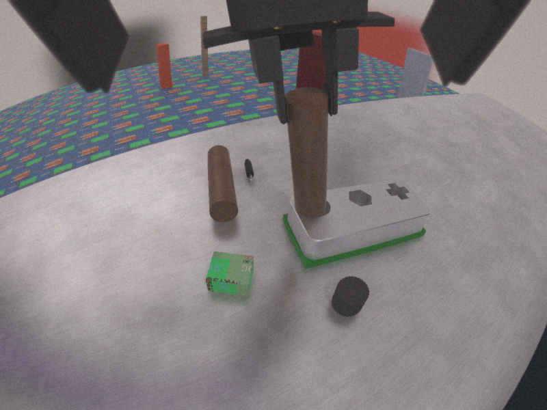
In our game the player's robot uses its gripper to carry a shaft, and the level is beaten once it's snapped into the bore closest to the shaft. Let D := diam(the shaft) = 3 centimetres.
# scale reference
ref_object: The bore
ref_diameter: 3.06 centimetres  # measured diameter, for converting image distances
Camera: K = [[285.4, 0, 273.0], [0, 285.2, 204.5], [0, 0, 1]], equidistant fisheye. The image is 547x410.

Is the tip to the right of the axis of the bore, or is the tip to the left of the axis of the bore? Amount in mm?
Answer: left, 4.6 mm
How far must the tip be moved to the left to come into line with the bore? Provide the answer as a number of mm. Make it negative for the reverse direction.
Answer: -4.6
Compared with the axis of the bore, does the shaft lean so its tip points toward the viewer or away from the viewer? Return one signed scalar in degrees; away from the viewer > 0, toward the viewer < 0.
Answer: +9.3
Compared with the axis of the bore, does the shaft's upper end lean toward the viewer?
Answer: yes
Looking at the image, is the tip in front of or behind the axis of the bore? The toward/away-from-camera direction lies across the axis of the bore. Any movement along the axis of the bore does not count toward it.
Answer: in front
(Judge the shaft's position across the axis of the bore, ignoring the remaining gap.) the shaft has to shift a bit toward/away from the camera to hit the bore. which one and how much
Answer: away, 4.3 mm
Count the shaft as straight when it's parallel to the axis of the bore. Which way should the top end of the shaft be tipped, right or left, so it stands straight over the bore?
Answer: It should be tipped right.
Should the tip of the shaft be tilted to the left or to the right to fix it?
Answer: The tip should be tilted to the left.
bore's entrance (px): (315,205)
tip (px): (310,205)
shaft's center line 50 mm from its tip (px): (309,165)
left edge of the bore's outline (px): (299,202)
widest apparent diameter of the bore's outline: 31 px
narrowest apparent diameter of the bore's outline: 20 px
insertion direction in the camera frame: [-0.05, 0.75, 0.66]
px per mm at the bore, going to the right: 1.0
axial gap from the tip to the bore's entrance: 3.2 mm
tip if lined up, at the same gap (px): (315,203)
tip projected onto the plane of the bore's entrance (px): (310,207)
